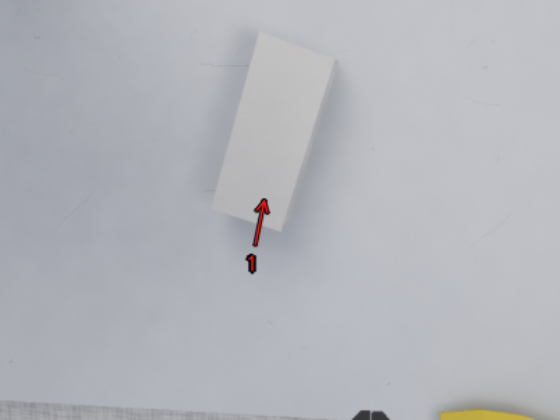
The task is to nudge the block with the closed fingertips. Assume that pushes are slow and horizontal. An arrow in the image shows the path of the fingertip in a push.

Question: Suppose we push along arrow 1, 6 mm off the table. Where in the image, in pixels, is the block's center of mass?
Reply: (275, 133)

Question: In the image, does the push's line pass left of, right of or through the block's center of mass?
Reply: Through it

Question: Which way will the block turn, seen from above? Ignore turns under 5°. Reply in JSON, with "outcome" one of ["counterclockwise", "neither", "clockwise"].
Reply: {"outcome": "neither"}
